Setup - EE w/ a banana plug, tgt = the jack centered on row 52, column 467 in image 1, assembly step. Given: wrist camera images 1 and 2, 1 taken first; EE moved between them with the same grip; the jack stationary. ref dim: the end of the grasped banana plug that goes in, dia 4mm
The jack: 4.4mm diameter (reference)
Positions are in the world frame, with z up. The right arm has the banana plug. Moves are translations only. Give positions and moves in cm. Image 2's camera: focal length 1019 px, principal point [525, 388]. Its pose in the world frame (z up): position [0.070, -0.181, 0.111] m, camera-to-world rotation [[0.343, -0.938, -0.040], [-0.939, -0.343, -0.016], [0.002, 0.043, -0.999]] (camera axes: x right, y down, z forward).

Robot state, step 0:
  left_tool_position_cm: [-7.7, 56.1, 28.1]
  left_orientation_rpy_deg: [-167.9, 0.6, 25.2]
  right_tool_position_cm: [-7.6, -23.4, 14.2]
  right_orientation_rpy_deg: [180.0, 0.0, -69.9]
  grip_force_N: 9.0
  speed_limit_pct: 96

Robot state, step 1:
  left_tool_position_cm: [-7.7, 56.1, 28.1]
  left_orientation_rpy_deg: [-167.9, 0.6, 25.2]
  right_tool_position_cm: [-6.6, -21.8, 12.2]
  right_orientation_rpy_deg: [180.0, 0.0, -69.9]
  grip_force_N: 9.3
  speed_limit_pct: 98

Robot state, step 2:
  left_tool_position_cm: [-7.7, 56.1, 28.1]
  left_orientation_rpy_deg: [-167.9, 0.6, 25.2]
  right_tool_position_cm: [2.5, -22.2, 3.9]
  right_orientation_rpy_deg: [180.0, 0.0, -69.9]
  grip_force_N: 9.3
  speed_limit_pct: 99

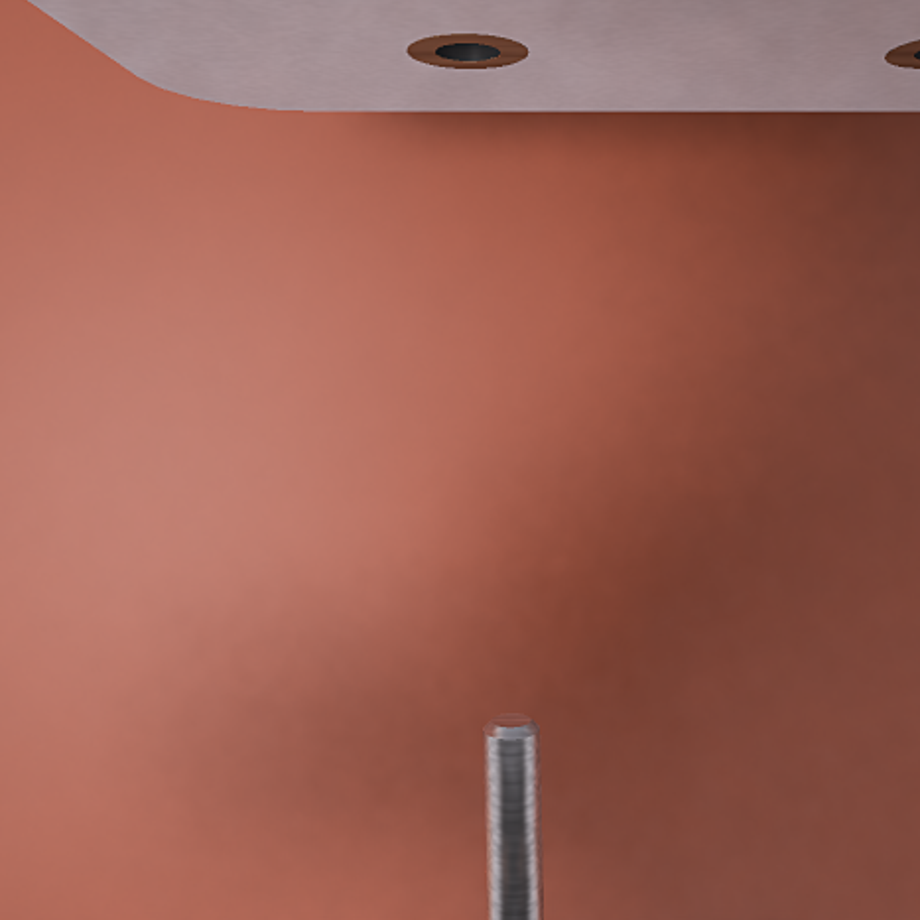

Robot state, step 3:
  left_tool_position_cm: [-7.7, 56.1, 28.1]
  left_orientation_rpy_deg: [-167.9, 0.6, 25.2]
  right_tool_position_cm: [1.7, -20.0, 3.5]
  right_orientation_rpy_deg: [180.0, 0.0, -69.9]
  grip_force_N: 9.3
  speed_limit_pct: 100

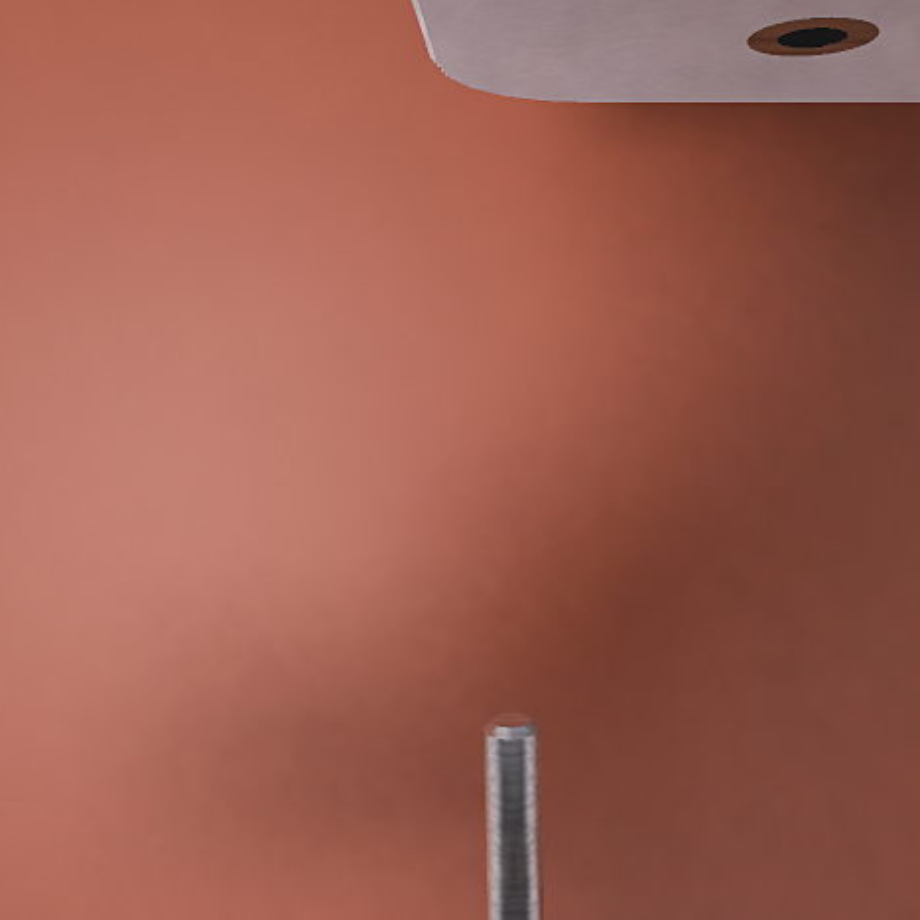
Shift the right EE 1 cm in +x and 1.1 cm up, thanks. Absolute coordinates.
[2.7, -20.0, 4.6]
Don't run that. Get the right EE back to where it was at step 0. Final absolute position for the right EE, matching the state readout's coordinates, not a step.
[-7.6, -23.4, 14.2]
